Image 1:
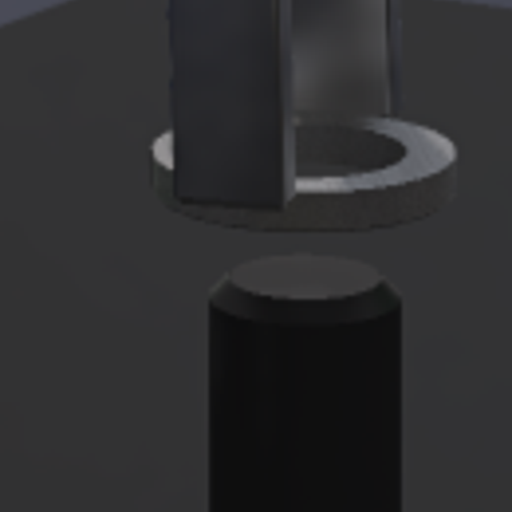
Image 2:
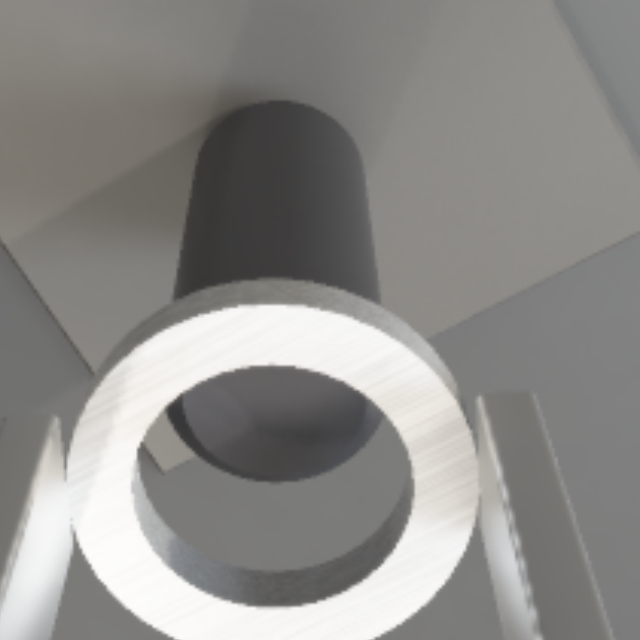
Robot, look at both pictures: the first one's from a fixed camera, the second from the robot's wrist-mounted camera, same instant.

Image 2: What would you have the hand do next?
It's lined up and straight, so push it straight on.
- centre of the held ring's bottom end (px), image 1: (303, 191)
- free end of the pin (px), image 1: (305, 276)
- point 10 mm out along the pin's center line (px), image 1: (305, 177)
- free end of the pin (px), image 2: (274, 396)
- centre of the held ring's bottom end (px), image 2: (273, 456)
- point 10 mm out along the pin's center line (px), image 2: (273, 469)
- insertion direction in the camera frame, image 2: [0.01, -0.29, 0.96]
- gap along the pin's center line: 9 mm
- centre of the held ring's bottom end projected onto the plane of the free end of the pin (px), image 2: (274, 394)
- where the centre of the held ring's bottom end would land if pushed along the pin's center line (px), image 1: (303, 276)

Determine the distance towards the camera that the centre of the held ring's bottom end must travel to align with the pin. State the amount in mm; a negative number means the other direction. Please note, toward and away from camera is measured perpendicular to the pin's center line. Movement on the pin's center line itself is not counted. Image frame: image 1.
0

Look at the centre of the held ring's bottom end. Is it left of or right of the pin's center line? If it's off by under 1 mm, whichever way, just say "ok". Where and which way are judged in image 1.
ok
